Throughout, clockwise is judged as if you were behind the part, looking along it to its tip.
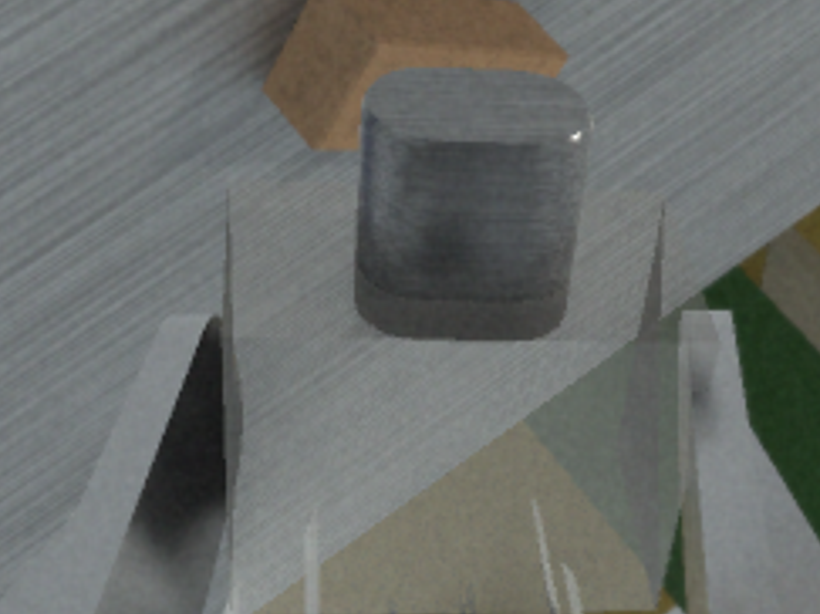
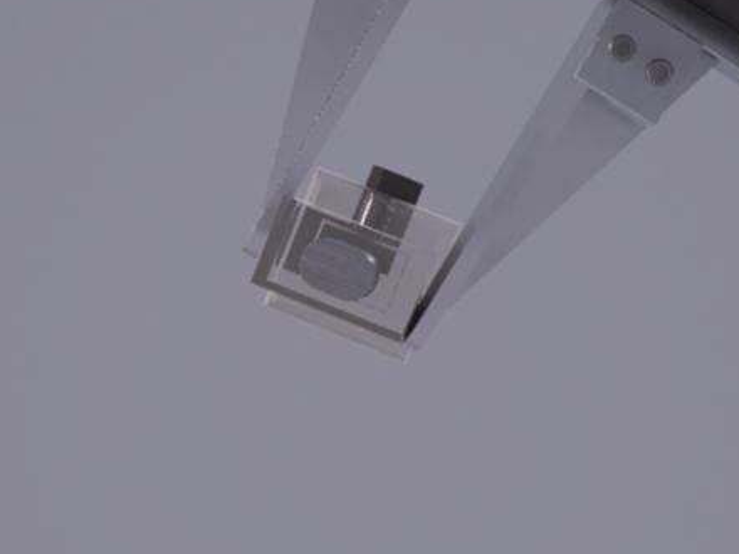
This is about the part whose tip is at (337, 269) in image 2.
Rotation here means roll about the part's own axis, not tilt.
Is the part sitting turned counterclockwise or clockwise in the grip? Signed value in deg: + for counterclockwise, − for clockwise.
-9

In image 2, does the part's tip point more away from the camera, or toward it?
toward
